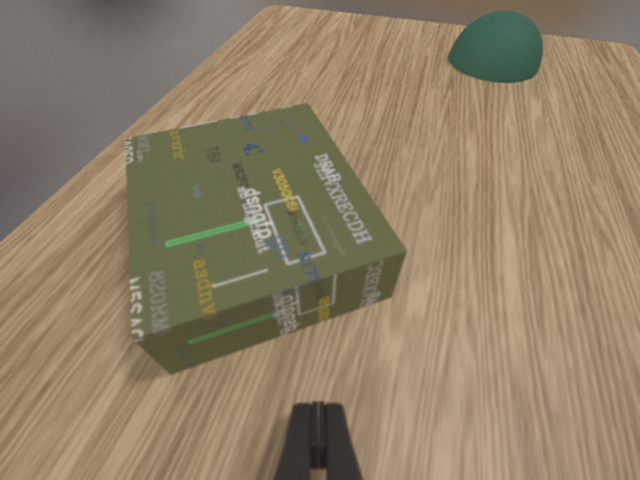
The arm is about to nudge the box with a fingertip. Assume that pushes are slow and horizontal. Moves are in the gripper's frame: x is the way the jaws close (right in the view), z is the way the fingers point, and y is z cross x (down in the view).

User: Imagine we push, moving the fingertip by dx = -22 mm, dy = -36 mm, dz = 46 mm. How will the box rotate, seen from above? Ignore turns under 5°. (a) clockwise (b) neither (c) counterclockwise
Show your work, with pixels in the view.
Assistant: The push goes from (318, 411) to (264, 257).
In the view, it goes mostly up.
The center of mass is at (251, 214). Projected to the push's height, it's at (254, 225).
The push's line passes through the center of mass.
Pushing up, through the center of mass, slides it with almost no turn.
Answer: b
